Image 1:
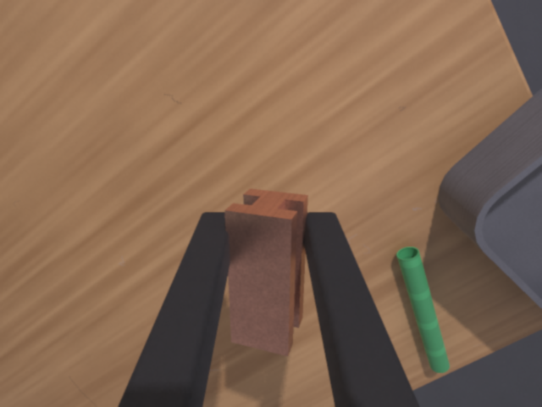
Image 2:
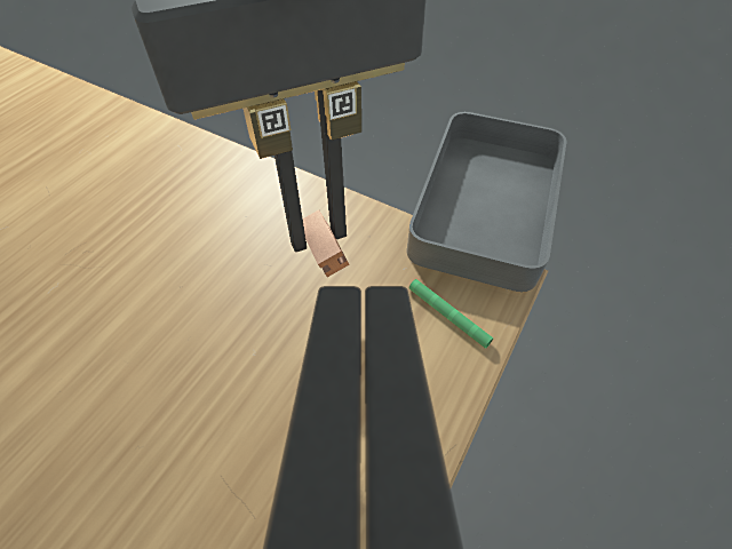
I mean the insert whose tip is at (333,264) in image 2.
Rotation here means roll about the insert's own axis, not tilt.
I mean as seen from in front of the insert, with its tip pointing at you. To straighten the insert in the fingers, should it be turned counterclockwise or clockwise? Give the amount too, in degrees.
Clockwise, 19 deg
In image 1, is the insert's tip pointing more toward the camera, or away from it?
Away
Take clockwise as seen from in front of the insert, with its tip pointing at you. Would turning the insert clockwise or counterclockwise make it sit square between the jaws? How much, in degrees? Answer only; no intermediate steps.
Clockwise, 19 deg
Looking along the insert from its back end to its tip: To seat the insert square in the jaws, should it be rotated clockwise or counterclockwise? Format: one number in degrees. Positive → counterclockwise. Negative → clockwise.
19
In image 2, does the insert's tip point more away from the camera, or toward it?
Toward
